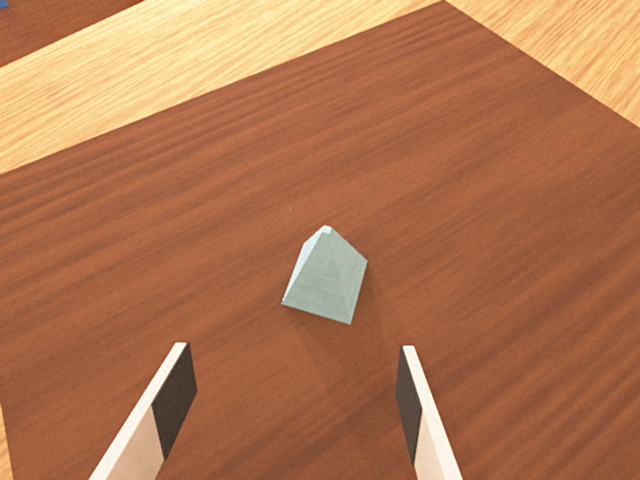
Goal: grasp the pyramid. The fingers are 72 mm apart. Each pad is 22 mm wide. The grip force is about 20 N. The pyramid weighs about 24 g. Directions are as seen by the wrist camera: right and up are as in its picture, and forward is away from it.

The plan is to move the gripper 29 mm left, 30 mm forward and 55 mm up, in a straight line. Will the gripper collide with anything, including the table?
Yes.
